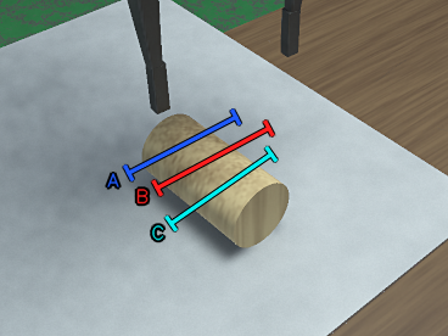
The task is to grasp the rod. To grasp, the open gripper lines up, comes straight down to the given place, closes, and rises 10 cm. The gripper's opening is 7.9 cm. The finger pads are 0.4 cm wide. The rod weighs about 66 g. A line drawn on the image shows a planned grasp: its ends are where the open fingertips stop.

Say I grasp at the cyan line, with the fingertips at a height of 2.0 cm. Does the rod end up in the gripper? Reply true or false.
true
